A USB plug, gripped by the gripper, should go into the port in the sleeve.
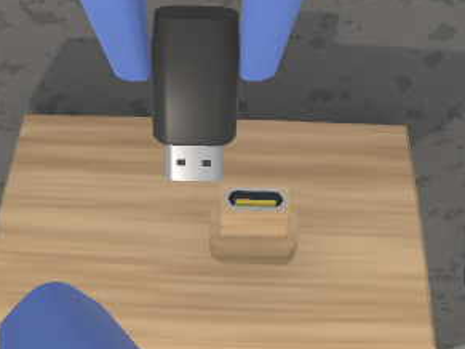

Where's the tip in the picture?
[193, 177]
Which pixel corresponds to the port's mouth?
[255, 199]
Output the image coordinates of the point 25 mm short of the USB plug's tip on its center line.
[196, 16]
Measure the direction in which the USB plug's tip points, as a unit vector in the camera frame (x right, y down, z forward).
[-0.03, 0.84, 0.55]
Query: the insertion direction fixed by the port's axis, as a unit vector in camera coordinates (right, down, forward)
[0.00, 0.57, 0.82]
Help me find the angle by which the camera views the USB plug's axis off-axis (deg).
57°
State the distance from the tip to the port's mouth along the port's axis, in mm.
11 mm
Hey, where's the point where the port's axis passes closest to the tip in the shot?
[258, 158]
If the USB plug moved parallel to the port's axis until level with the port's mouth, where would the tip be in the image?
[196, 217]
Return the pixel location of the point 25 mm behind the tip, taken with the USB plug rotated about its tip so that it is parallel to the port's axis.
[186, 56]
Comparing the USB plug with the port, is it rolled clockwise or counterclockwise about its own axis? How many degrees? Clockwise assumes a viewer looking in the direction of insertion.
Counterclockwise, 2°
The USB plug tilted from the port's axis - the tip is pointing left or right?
Left
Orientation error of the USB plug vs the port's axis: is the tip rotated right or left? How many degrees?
Left, 2°
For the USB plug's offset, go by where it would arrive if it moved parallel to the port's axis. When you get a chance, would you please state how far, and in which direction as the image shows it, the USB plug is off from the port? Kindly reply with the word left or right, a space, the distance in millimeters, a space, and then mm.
left 10 mm
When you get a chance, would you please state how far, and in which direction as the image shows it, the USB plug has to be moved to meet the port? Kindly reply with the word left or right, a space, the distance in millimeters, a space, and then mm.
right 10 mm
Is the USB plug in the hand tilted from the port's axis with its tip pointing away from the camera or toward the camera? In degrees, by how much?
Toward, 22°
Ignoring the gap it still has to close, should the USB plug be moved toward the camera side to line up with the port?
No
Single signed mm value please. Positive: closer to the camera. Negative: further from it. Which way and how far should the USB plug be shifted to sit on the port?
-4
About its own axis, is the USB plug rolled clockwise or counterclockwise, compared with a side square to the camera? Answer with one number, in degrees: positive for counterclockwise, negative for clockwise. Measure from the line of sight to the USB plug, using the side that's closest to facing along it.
-1
